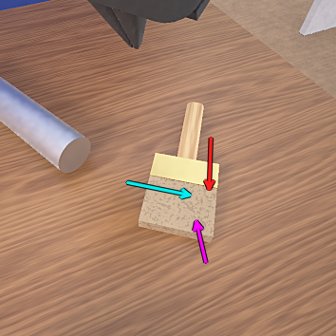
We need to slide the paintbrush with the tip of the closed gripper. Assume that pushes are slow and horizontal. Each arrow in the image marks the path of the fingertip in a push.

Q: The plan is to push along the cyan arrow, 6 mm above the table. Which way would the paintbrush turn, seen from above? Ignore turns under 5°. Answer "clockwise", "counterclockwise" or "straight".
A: counterclockwise
